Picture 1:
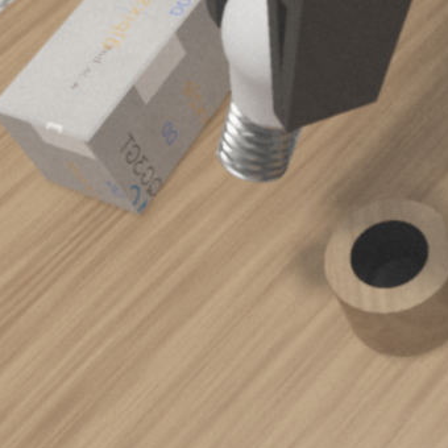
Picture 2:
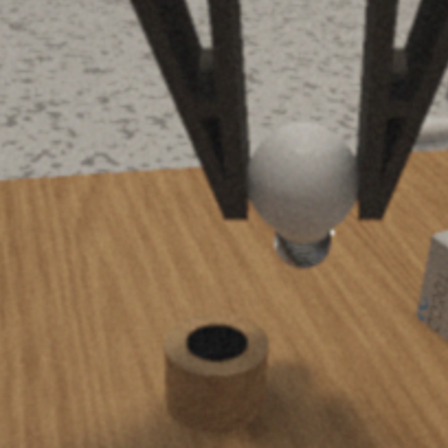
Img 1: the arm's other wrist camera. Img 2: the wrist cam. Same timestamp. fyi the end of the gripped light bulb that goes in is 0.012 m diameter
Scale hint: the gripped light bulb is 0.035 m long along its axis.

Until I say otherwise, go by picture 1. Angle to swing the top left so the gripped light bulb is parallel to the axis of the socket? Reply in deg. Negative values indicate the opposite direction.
33
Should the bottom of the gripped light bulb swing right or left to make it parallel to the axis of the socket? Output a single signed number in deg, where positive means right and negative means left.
33
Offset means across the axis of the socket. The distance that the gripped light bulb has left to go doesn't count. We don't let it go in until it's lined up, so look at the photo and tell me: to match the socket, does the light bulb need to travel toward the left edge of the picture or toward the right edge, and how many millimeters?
Toward the right edge, 13.9 mm
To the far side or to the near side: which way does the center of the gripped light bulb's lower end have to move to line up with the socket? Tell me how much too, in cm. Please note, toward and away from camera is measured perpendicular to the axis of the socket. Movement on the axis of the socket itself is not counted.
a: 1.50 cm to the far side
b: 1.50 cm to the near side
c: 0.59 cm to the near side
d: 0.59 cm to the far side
b
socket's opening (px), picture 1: (388, 253)
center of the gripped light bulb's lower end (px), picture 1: (252, 159)
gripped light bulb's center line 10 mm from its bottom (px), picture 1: (267, 111)
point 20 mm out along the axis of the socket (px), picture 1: (361, 181)
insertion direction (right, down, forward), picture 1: [0.28, 0.61, 0.74]
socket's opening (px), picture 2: (217, 342)
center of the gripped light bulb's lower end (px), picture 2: (303, 245)
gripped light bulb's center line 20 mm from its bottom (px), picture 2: (303, 195)
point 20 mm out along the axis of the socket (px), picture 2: (219, 259)
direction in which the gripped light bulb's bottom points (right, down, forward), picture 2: [-0.01, 0.43, 0.90]
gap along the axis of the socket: 1.78 cm
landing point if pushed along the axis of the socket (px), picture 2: (296, 314)
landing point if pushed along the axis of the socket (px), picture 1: (284, 221)
